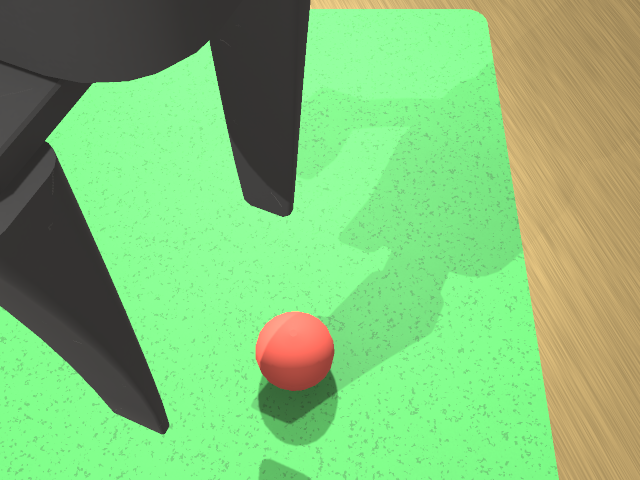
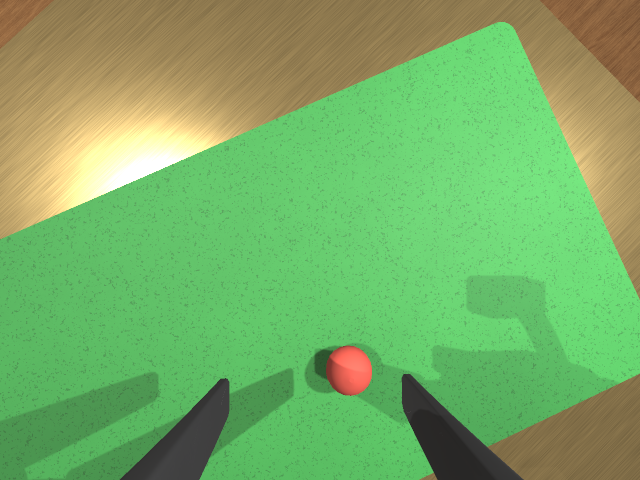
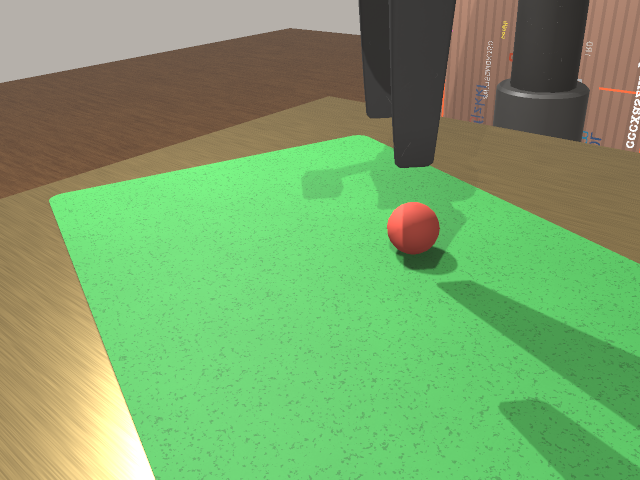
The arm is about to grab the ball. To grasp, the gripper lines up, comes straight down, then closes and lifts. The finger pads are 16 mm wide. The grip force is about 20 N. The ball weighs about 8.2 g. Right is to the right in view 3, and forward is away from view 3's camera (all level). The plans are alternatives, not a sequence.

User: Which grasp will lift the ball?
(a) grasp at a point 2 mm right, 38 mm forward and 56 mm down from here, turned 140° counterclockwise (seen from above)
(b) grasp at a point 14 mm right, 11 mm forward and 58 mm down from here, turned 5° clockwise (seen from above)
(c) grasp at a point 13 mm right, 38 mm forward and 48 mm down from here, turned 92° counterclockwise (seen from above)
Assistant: (b)
